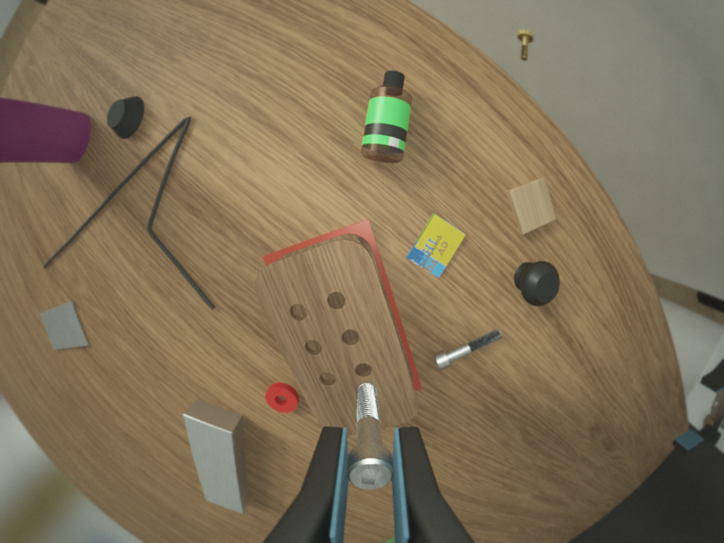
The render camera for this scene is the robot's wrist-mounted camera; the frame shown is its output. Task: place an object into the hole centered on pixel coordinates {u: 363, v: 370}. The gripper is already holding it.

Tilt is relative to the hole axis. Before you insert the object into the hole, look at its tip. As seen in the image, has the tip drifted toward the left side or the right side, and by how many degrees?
The left side, 2 degrees

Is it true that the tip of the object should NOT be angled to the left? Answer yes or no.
yes

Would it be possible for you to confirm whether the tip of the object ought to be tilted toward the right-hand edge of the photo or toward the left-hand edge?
It ought to be tilted toward the right-hand edge.

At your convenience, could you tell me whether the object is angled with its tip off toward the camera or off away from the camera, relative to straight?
Away

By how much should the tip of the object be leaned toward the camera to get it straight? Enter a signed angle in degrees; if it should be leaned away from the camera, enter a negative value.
6°

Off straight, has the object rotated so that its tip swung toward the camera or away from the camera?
Away from the camera

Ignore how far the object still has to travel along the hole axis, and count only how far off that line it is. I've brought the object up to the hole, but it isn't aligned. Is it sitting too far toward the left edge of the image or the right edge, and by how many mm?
The right edge, 1.9 mm

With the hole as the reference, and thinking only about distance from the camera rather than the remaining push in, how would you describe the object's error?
Closer to the camera than the target

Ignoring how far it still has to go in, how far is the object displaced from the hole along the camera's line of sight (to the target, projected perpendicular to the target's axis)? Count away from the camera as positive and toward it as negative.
-14.0 mm

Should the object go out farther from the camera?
Yes
